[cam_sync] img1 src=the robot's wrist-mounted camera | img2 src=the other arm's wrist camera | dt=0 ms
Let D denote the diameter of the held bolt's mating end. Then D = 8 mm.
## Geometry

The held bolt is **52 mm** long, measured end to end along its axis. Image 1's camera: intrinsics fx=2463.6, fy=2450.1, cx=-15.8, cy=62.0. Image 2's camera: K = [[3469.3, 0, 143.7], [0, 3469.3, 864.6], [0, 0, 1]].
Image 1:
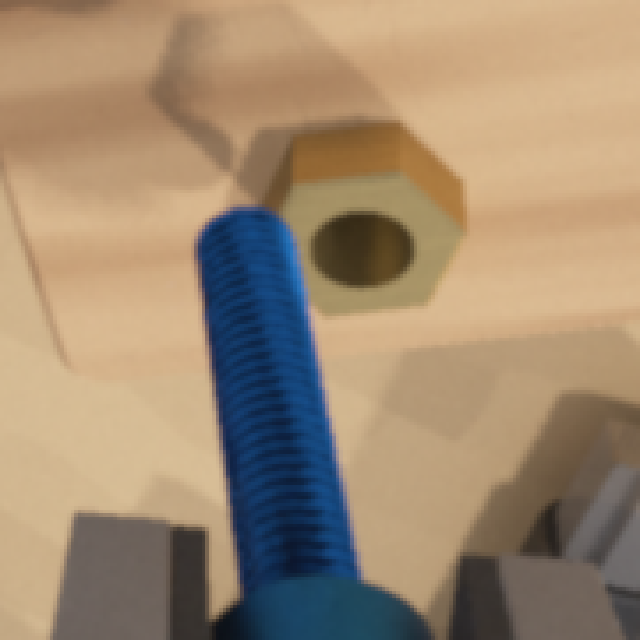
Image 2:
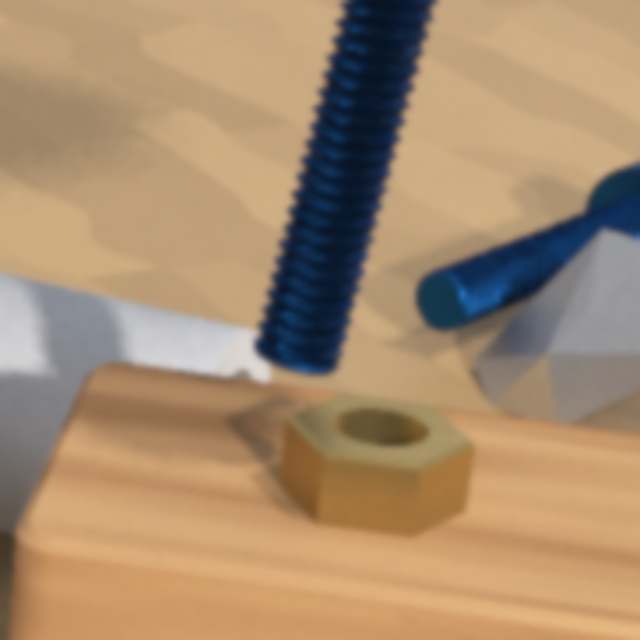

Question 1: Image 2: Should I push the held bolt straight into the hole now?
No. Tilt the held bolt's tail end 8° left and 4° closer to the camera, pivoting on its tip. Move the held bolt 8 mm right and 5 mm closer to the camera. Then guide it straight in.
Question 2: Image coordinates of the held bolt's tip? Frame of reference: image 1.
(244, 244)
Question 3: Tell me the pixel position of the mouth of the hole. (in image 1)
(362, 250)
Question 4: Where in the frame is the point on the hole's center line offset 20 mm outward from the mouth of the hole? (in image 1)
(367, 434)
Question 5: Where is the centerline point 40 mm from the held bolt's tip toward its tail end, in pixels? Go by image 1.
(305, 614)
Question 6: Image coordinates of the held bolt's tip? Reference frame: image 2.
(294, 359)
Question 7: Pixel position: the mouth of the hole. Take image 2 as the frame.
(381, 427)
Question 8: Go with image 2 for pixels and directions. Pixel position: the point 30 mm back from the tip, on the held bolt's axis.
(384, 20)
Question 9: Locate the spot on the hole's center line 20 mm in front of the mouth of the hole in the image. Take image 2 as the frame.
(410, 203)
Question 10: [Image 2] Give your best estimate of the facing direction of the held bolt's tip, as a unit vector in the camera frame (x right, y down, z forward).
[-0.23, 0.87, 0.44]
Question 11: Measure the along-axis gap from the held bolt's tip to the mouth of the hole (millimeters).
3 mm
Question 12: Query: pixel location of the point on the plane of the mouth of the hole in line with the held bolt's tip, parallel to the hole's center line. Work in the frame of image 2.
(290, 393)
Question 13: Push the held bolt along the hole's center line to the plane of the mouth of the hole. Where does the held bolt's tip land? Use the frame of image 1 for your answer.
(244, 218)
